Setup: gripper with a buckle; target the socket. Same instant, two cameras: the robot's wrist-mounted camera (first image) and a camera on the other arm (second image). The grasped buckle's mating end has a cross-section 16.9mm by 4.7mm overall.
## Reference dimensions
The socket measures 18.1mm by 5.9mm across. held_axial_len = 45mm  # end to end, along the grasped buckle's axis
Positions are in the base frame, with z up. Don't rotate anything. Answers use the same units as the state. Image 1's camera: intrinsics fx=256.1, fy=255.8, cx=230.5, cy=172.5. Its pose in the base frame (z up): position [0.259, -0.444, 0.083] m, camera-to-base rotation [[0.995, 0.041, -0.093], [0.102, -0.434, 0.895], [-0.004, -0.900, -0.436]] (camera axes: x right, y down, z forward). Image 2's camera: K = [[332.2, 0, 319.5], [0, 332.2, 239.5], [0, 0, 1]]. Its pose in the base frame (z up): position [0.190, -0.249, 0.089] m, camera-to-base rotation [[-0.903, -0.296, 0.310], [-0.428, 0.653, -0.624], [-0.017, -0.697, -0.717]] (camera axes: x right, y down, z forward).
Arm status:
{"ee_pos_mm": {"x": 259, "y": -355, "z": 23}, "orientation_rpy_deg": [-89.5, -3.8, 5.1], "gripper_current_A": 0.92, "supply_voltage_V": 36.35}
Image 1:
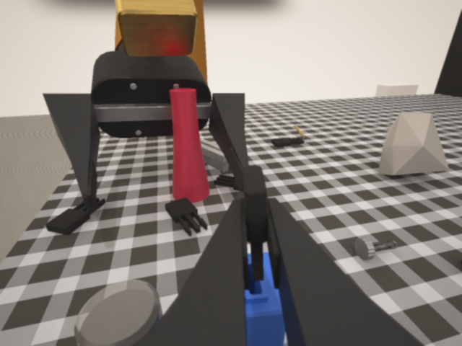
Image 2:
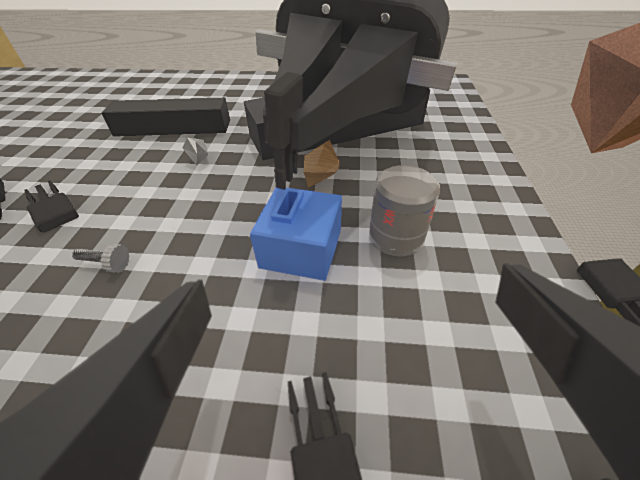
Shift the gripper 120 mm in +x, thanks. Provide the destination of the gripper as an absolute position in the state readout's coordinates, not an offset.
{"x": 379, "y": -355, "z": 23}

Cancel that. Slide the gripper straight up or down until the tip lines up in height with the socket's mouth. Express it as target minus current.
{"x": 0, "y": 0, "z": -11}
